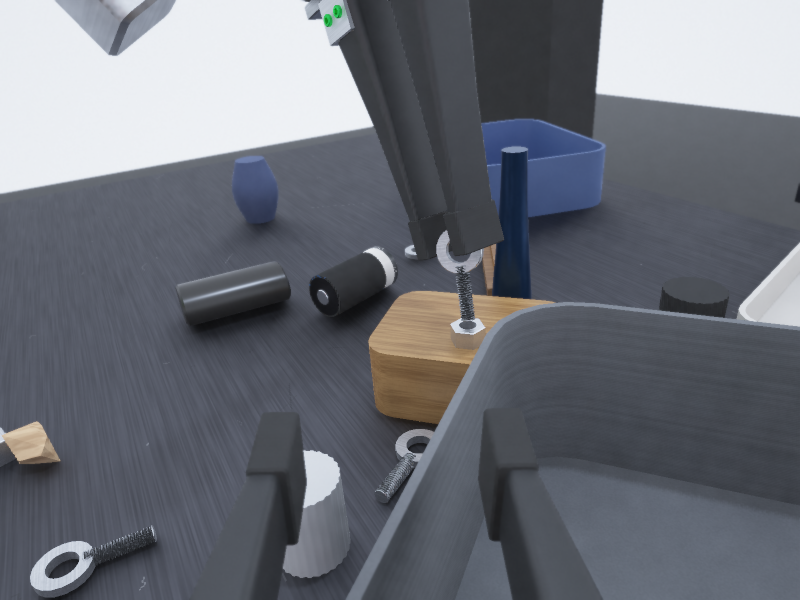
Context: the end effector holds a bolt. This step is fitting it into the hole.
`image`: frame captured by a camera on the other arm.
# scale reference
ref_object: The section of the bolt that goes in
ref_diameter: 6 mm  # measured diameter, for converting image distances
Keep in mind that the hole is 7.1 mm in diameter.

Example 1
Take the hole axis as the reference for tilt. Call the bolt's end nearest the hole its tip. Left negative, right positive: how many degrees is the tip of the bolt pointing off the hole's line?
6°
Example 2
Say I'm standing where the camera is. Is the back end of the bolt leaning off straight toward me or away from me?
Away
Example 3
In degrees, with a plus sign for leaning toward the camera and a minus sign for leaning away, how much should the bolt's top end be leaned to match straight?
+18°
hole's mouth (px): (467, 325)
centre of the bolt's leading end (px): (468, 319)
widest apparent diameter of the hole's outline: 17 px
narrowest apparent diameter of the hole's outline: 9 px
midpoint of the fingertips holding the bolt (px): (460, 250)
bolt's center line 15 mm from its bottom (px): (463, 283)
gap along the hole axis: 3.4 mm
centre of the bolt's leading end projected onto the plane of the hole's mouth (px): (468, 327)
